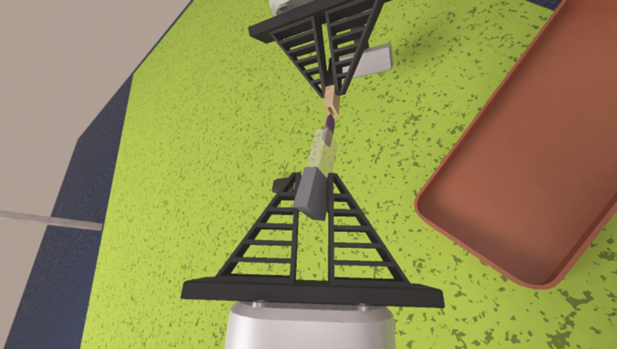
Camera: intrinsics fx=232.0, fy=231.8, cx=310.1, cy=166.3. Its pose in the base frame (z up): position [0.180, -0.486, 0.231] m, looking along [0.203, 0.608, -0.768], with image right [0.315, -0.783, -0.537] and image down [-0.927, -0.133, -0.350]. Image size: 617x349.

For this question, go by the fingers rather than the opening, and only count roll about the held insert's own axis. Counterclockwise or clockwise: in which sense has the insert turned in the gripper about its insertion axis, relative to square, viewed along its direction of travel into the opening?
Counterclockwise

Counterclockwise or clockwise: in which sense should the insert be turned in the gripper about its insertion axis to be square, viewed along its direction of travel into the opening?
Clockwise

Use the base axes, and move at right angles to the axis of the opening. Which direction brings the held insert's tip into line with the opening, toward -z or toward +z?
-z

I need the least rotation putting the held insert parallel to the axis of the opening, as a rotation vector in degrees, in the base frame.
[2, -6, 3]

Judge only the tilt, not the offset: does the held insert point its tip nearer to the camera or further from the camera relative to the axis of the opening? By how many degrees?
3° further

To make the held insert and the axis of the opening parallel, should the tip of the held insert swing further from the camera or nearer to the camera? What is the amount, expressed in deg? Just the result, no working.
3° nearer

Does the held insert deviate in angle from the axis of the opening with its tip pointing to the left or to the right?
Right

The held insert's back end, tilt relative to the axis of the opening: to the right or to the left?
Left

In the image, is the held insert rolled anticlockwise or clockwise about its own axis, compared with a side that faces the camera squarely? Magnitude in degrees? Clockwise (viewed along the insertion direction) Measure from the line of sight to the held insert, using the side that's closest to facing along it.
Can't tell exactly from this view: probably between 25° anticlockwise and 54° anticlockwise. I'd look again from closer, or from another side.

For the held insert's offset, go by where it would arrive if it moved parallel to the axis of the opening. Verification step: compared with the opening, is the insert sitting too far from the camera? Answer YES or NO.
NO

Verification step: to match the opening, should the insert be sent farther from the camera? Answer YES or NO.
YES

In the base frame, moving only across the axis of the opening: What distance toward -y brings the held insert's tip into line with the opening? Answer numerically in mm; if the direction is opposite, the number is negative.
-5.2

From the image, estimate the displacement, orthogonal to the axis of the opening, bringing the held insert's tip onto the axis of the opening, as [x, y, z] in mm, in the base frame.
[-1.8, 5.2, -7.5]

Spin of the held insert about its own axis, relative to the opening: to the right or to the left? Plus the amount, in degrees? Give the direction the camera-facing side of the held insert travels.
Unclear from this view: somewhere between 25° left and 3° right. I'd look again from closer, or from another side.
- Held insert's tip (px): [332, 117]
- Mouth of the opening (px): [331, 111]
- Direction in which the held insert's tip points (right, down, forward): [0.22, -0.87, 0.44]
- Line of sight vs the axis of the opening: 53°
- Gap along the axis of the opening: 10.9 mm
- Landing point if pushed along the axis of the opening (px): [333, 101]
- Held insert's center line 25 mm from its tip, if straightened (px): [327, 158]
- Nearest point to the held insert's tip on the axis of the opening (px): [329, 126]
